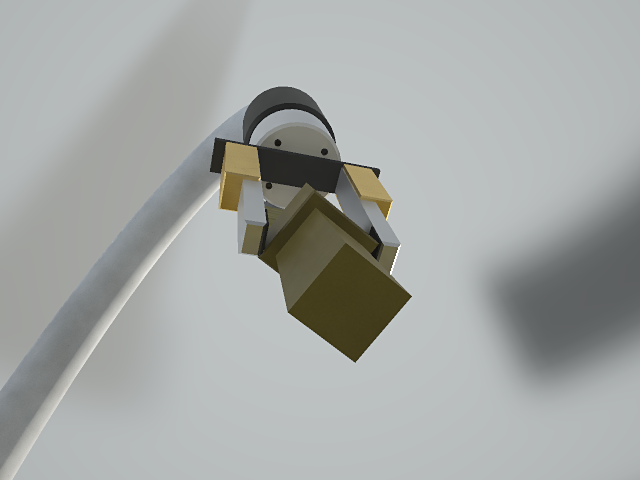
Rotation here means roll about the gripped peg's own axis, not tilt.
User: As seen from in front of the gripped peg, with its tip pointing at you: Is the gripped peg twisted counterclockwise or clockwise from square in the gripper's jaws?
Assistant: Clockwise
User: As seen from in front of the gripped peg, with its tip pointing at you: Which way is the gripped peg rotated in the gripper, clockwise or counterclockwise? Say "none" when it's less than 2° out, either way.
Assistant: Clockwise
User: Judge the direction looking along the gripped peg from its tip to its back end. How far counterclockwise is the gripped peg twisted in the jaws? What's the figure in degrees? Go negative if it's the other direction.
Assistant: -29.0
